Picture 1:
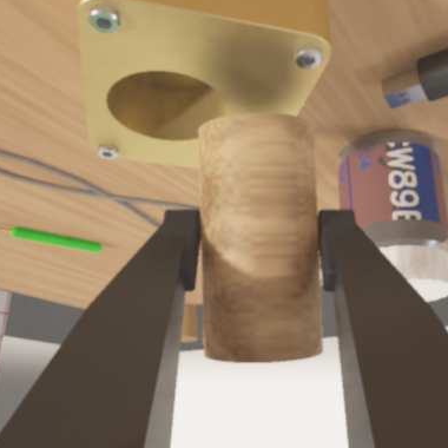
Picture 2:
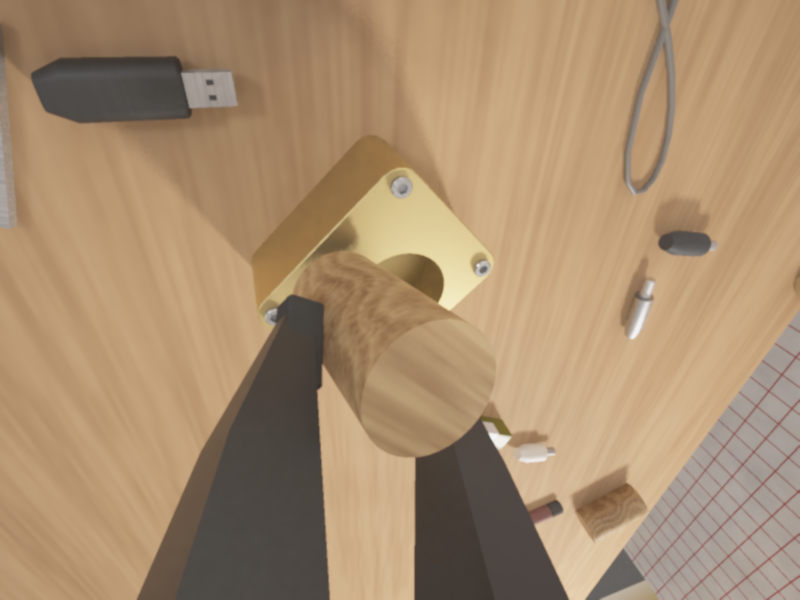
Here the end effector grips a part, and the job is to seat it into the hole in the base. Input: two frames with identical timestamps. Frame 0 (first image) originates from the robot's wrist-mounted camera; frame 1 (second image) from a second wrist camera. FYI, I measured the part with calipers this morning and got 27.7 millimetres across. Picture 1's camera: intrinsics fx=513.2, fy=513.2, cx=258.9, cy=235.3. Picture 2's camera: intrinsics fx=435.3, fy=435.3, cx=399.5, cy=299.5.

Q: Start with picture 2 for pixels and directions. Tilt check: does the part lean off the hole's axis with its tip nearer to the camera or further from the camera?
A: further

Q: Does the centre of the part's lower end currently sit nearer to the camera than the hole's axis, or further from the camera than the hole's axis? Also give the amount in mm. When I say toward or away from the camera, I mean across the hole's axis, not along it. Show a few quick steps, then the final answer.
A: Picture 2: tip at (340, 299), hole at (401, 294)
Picture 1: tip at (256, 130), hole at (167, 109)
Let g be the gap along the axis, d the offset away from picture 2's camera, and s the offset to the right in picture 2
s ≈ -17.1 mm
In picture 2 it looks -7.1 mm out along the axis: 0.65 g + 0.76 d + 0.07 s = -7.1
In picture 1 it looks 2.5 mm out along the axis: 0.83 g - 0.25 d + 0.5 s = 2.5
Solving: g = 8.7 mm, d = -15.2 mm
So: 15.2 mm nearer

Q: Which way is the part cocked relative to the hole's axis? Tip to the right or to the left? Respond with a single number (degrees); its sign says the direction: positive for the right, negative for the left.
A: -12

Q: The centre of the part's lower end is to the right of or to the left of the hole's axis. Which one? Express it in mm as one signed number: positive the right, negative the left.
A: -17.1
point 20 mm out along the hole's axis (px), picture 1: (162, 180)
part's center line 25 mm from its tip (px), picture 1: (259, 234)
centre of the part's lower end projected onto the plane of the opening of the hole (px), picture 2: (334, 282)
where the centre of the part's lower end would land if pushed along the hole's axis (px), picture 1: (256, 100)
